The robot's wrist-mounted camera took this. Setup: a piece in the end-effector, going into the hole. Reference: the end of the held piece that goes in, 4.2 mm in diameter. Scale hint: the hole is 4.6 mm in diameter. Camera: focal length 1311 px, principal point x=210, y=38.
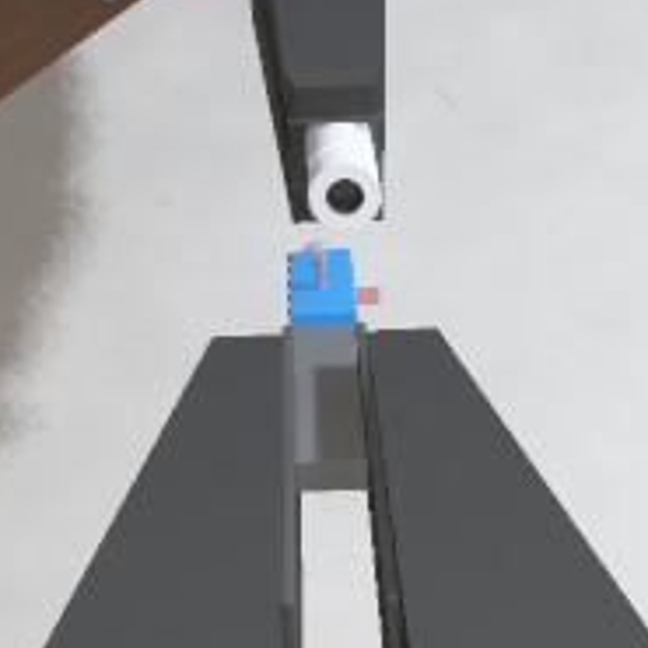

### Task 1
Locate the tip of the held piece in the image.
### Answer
x=319, y=255

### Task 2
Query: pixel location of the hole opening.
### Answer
x=345, y=197

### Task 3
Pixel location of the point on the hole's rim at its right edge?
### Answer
x=362, y=195

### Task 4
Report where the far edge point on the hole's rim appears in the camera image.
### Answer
x=346, y=213

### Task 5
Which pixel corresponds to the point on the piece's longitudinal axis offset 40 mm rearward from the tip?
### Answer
x=330, y=437

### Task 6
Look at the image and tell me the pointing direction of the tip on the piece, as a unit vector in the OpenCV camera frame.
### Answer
[0.06, -0.26, 0.96]

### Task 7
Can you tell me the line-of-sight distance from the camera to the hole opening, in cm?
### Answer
17.2 cm

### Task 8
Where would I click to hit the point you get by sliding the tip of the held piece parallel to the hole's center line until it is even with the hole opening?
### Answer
x=317, y=221

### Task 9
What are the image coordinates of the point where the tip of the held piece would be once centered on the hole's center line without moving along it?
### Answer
x=348, y=229

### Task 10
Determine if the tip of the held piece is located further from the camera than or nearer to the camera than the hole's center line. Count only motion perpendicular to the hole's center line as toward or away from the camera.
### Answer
further

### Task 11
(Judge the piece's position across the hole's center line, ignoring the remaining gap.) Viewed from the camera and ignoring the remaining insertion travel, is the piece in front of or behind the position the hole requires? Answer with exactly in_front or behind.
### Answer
behind

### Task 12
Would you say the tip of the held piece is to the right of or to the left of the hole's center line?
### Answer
left

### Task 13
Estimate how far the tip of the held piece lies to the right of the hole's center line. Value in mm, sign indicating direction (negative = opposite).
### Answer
-4
